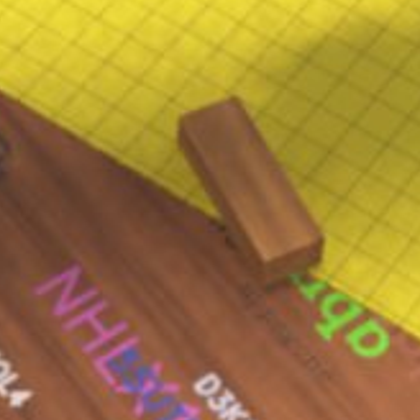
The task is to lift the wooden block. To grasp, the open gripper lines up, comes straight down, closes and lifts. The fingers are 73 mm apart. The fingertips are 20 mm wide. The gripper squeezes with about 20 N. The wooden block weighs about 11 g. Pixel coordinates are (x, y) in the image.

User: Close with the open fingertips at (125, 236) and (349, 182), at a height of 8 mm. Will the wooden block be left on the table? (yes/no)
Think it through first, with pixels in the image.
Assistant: Way in: clear.
The fingers overlap it by 6 mm from their tips.
Width at the pads: 20 mm
Once gripped, the pads press on it head-on.
Weight: about 11 g
Center of mass: (249, 189), 7 mm horizontally from the middle of where it's gripped
The pads can hold that.
Answer: no
